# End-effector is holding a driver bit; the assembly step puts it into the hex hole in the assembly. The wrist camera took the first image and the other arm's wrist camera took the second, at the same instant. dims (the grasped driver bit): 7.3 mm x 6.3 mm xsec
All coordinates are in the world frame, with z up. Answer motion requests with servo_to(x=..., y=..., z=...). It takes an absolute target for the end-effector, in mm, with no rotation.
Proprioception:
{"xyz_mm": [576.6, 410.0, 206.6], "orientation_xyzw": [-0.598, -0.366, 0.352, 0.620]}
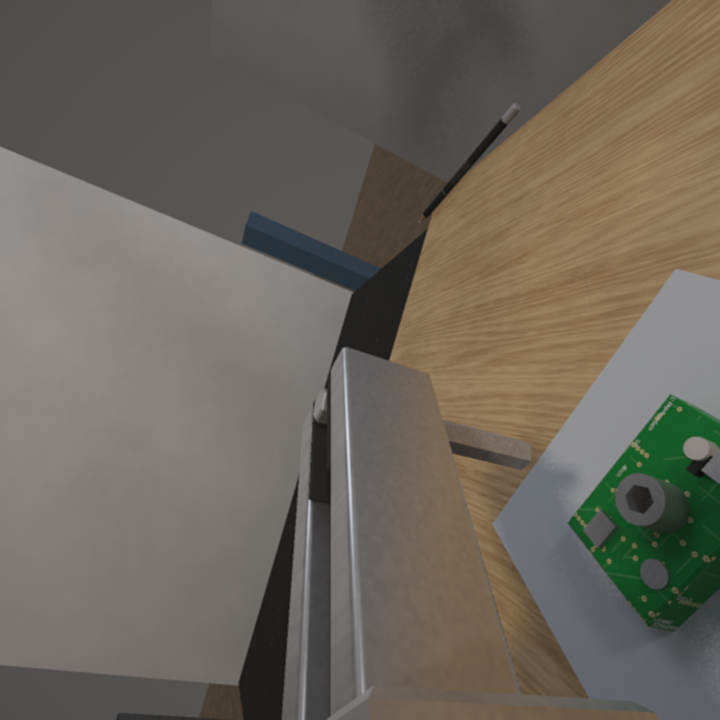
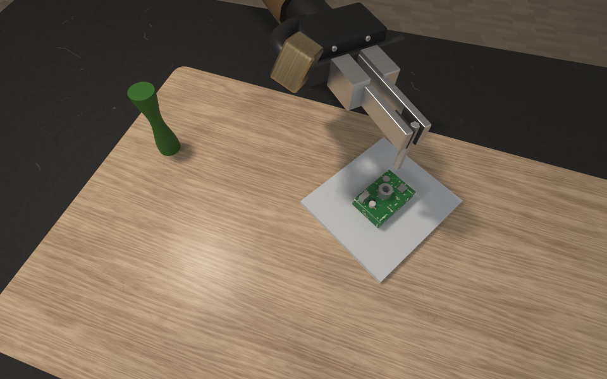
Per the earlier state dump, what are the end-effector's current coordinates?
[576.6, 410.0, 206.6]
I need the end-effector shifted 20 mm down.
servo_to(x=576.6, y=410.0, z=186.6)
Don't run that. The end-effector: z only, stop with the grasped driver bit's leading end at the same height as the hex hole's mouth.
servo_to(x=576.6, y=410.0, z=165.1)
